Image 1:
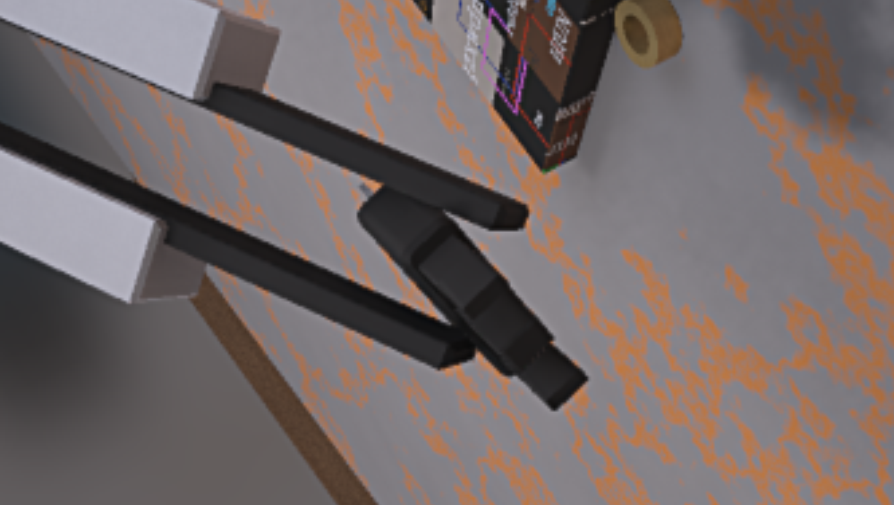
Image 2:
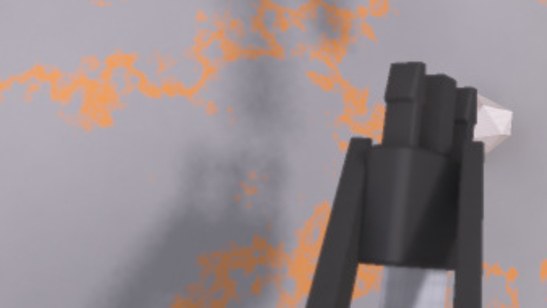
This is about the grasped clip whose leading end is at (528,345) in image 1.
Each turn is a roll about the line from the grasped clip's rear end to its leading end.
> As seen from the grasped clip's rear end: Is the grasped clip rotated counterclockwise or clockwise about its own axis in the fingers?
counterclockwise
